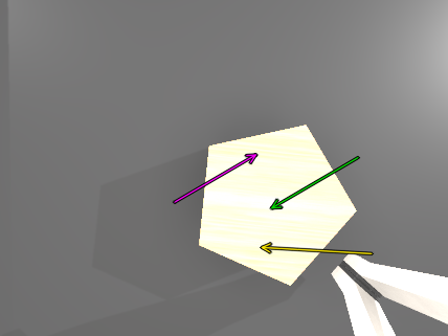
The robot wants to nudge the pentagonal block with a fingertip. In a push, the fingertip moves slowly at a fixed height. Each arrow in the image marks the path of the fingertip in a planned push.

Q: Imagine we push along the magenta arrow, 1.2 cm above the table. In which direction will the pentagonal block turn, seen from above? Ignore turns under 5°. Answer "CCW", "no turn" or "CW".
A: CW
